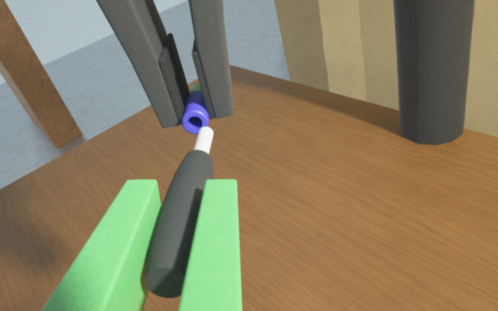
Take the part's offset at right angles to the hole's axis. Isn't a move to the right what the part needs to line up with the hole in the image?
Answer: No
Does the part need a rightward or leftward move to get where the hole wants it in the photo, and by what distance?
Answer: Leftward, 3.3 mm
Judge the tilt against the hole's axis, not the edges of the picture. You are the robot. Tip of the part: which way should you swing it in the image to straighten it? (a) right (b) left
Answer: b
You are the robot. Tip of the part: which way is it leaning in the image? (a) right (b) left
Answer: a
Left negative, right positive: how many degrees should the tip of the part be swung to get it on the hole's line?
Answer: -3°
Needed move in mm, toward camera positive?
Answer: -2.3 mm
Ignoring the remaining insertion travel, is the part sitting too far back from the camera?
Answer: No.
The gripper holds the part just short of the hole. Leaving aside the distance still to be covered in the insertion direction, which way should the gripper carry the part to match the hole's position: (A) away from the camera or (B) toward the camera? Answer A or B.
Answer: A
